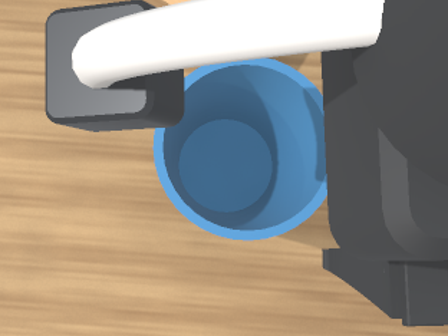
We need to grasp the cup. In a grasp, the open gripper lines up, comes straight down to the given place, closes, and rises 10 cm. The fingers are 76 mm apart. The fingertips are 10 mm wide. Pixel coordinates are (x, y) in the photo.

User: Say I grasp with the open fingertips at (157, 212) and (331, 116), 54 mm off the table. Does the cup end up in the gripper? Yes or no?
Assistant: Yes
